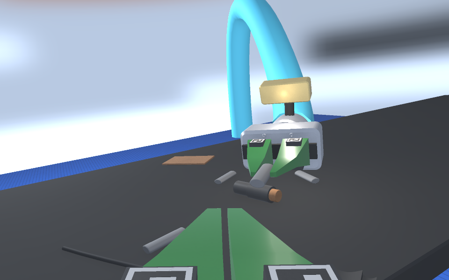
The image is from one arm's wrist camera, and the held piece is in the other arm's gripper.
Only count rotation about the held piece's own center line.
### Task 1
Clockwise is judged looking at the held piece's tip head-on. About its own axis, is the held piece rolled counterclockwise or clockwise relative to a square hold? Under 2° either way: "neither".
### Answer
clockwise

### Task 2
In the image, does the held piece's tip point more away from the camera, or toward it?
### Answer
toward

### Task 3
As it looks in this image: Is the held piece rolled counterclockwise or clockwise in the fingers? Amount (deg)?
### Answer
clockwise, 9°
